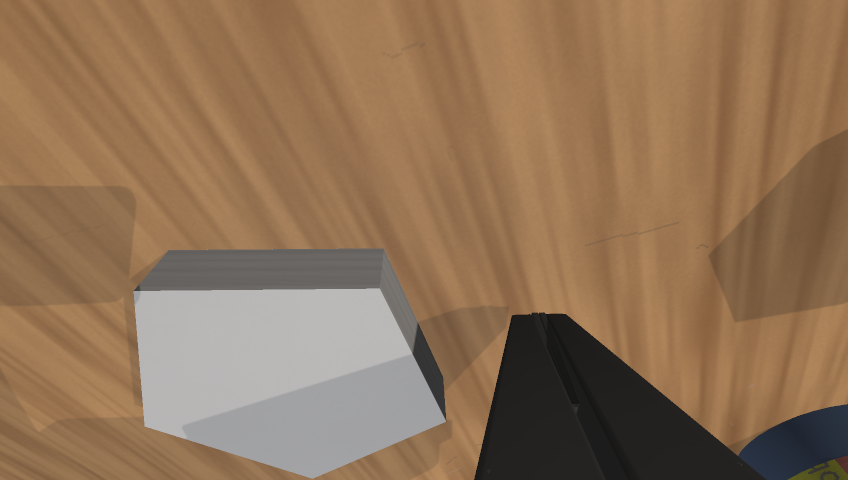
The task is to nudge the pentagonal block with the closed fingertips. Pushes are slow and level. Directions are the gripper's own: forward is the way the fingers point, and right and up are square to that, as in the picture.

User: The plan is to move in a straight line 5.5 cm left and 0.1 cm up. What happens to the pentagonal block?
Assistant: It slides, and turns counterclockwise by about 25° (seen from above).

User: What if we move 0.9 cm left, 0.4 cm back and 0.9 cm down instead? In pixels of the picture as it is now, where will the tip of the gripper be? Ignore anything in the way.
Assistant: (498, 363)
